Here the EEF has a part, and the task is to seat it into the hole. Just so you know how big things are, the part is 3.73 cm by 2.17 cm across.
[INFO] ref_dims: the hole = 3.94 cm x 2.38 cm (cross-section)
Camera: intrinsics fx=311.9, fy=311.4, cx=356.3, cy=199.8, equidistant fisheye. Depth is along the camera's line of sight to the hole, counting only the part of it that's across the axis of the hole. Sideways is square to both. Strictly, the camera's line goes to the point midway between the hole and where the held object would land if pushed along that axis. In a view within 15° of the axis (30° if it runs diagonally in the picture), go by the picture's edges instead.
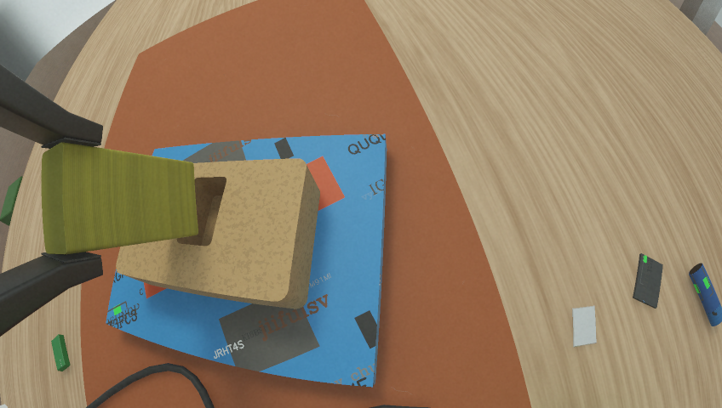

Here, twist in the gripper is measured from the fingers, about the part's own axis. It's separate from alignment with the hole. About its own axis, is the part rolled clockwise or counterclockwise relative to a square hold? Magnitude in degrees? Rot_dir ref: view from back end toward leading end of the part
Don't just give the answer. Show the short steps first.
Across its leading end, its midline runs from x=178, y=164 to x=183, y=236
Square in the fingers, that would run from x=181, y=164 to x=181, y=236
So it's rolled about 6° counterclockwise
Answer: counterclockwise, 6°
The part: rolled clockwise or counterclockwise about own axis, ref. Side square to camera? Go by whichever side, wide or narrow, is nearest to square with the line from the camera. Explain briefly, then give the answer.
Across its leading end, its midline runs from x=178, y=164 to x=183, y=236
Square to the camera, that would run from x=181, y=164 to x=181, y=236
So it's rolled about 6° counterclockwise
Answer: counterclockwise
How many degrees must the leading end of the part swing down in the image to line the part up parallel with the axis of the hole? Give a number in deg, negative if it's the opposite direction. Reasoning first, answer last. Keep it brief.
Leading end at x=180, y=200
50 mm back along its center line: x=102, y=200
If it were straight, that would be at x=116, y=147
The difference has a component of 48.4 px down in the image
At about 2.42 px/mm, that's 48.4 / 2.42 = 20.0 mm
Its back end leans asin(20.0 / 50) = 24° that way, so its leading end points up in the image
Answer: +24
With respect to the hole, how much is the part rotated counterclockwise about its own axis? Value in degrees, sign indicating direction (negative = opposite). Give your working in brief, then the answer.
Across its leading end, its midline runs from x=178, y=164 to x=183, y=236
Matched to the hole, that would run from x=181, y=164 to x=181, y=236
So it's rolled about 6° counterclockwise
Answer: +6
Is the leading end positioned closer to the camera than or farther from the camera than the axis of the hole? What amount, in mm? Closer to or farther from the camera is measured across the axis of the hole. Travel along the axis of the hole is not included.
farther, 7.1 mm
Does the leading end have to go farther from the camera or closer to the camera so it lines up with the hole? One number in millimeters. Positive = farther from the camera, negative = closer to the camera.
-7.1
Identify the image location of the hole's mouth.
x=201, y=209
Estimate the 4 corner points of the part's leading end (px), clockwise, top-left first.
x=165, y=168, x=193, y=161, x=199, y=235, x=169, y=236
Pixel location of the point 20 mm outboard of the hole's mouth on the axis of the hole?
x=179, y=192
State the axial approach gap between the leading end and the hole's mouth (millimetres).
9.8 mm
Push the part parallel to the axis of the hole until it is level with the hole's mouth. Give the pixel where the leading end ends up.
x=190, y=208
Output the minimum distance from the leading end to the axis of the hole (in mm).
7.6 mm
